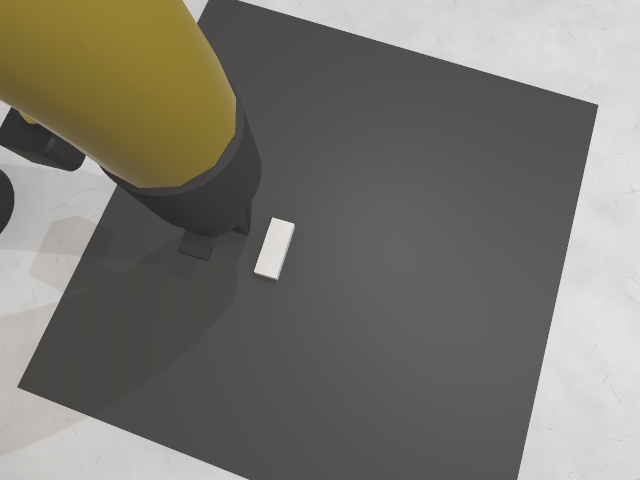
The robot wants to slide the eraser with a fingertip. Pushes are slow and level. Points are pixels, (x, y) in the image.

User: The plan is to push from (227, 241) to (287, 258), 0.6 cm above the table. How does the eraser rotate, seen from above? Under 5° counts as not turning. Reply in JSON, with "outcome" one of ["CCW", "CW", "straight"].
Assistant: {"outcome": "CCW"}
